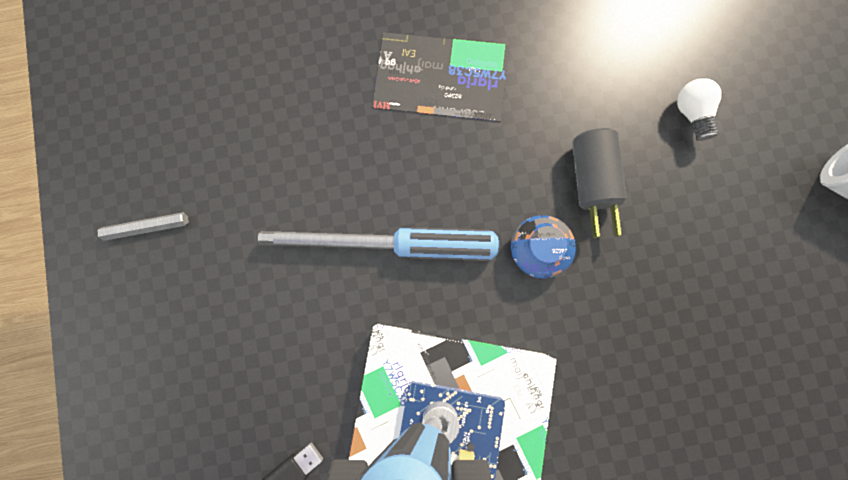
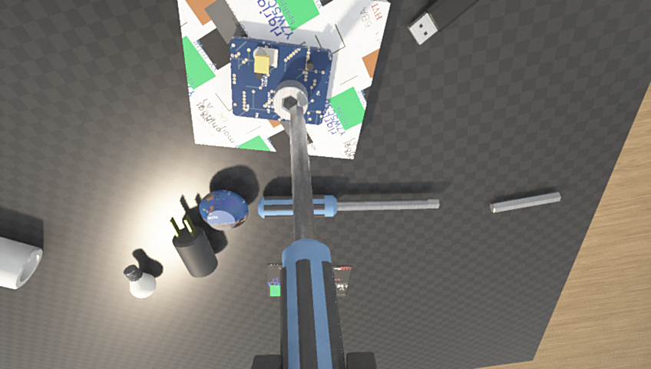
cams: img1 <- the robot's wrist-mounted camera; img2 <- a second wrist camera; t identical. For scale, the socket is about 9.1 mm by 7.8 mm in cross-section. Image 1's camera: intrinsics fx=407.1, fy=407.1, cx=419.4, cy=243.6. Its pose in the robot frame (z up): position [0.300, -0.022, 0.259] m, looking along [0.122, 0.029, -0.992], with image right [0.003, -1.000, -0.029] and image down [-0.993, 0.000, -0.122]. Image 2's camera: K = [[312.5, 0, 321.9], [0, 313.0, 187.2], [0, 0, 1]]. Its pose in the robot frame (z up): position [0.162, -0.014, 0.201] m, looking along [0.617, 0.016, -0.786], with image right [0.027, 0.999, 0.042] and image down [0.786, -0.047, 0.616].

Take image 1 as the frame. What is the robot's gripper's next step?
Swing the held driver's back end 2° right and 11° to the far side, pivoting on its leading end. Turn it 10° clockwise, as seen from its back end. Move the held driver 3.3 mm right and 2.3 mm to the far side. Then push it straight in.
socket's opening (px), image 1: (440, 426)
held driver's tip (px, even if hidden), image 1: (434, 424)
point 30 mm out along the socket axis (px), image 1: (442, 447)
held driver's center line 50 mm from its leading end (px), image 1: (428, 437)
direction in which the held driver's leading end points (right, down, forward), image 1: [0.07, 0.31, 0.95]
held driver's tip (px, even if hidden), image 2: (296, 110)
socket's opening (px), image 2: (290, 104)
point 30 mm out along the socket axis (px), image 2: (288, 129)
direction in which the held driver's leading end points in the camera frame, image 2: [-0.09, -0.75, 0.65]
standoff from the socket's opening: 4.1 mm
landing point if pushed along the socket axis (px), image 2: (296, 107)
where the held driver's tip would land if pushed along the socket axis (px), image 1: (434, 421)
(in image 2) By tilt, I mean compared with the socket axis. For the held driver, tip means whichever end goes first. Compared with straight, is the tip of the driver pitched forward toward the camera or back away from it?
The tip is pitched forward toward the camera.
